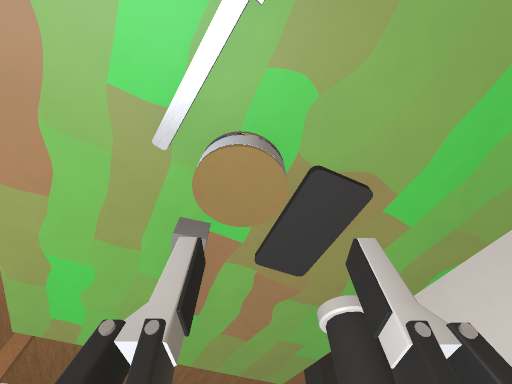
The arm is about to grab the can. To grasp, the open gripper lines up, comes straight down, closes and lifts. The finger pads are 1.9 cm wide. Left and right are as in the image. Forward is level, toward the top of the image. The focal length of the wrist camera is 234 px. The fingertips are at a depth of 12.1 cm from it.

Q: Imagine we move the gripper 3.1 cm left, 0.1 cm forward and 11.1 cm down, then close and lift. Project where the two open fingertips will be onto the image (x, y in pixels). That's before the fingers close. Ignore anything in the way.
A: [192, 156] and [275, 156]

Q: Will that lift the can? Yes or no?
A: No
